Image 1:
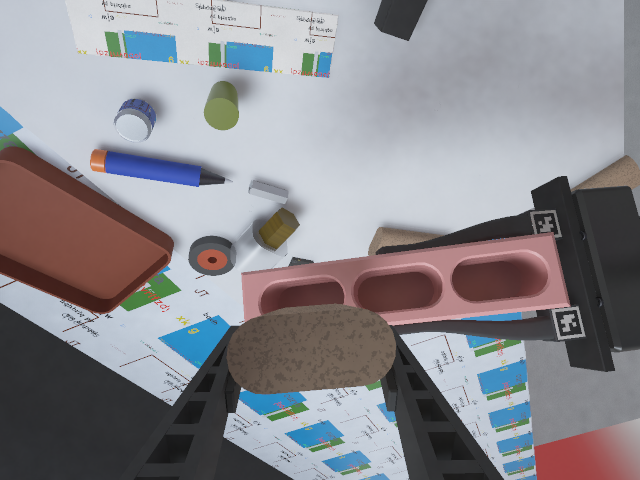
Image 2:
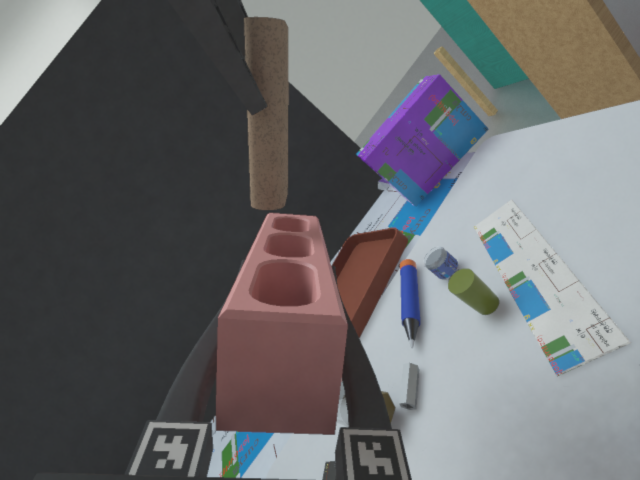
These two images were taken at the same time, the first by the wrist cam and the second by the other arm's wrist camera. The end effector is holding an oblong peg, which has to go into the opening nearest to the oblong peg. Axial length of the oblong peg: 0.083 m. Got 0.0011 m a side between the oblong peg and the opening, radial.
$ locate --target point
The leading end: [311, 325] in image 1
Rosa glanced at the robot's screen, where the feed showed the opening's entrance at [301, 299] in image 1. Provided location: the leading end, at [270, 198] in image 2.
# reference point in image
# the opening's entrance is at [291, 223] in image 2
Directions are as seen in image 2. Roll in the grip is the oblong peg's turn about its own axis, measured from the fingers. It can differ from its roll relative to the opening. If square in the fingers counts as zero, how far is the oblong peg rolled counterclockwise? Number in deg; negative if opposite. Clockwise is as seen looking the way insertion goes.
4

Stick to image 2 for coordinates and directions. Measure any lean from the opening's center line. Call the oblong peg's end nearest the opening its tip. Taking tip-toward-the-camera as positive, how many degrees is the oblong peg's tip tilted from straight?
-10 degrees

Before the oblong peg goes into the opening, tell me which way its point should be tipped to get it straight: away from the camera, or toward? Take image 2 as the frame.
Toward

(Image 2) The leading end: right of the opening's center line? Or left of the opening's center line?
left

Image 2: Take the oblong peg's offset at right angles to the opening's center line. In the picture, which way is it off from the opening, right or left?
left

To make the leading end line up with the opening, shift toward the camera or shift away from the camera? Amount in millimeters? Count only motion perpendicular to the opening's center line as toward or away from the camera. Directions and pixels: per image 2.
away, 5.9 mm

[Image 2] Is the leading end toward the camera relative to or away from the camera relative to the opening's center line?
toward

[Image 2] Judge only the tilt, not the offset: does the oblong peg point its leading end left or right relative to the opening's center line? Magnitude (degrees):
right, 3°

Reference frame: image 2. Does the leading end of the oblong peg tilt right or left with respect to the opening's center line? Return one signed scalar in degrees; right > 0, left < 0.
3

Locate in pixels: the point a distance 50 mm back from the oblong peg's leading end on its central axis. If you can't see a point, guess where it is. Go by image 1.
[311, 336]

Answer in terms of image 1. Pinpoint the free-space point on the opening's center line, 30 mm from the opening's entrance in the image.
[286, 297]

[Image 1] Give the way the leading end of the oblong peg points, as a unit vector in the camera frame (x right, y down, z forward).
[-0.02, 0.15, 0.99]

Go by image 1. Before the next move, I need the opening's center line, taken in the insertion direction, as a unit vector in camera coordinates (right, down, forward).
[0.16, 0.18, 0.97]

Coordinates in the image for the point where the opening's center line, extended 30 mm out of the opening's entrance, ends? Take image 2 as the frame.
[295, 170]

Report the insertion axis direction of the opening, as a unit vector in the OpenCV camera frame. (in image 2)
[-0.08, 0.97, 0.23]

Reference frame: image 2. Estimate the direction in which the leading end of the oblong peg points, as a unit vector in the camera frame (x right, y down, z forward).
[-0.04, 0.92, 0.40]

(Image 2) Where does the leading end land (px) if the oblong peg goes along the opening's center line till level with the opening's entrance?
[268, 223]

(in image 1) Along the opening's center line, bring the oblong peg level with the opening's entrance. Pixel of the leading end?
[317, 324]

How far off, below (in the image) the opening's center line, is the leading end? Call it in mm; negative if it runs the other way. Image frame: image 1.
11.8
